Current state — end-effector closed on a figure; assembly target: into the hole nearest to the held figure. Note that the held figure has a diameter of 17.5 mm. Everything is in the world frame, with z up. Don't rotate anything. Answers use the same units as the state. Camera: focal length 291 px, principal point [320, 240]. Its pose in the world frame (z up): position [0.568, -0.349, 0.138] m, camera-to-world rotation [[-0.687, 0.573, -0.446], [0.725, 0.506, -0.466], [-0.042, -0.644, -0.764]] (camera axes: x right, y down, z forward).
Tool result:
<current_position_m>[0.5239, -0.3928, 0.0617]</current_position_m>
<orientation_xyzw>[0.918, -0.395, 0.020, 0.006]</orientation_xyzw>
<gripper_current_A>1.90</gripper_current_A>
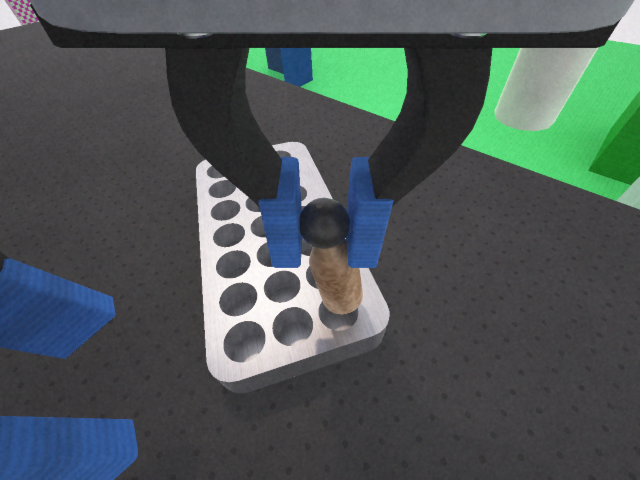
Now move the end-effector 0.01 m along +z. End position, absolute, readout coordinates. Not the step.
[0.5239, -0.3928, 0.0717]
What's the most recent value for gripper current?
1.90 A
